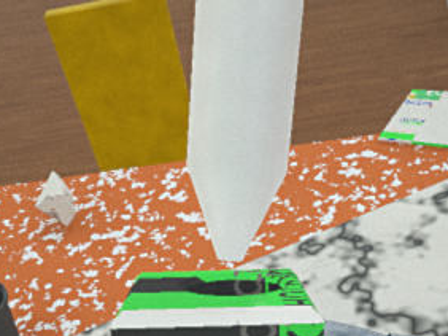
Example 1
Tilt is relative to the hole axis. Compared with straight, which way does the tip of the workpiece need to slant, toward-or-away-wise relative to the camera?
Away from the camera
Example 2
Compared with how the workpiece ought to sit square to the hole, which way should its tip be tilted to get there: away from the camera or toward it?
Away from the camera
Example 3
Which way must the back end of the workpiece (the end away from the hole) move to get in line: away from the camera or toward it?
Toward it
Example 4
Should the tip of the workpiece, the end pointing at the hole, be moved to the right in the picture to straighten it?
Yes
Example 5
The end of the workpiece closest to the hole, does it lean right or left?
It leans left.
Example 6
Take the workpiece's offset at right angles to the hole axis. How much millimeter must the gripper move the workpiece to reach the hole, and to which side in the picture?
0.8 mm to the right
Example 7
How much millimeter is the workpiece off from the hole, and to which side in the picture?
0.8 mm to the left
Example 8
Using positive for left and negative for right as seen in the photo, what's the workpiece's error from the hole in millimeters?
+0.8 mm
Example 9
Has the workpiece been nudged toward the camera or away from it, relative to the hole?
Toward it
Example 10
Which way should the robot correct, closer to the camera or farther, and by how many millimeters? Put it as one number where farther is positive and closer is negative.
+8.6 mm
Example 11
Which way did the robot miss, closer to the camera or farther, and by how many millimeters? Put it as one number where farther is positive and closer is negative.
-8.6 mm
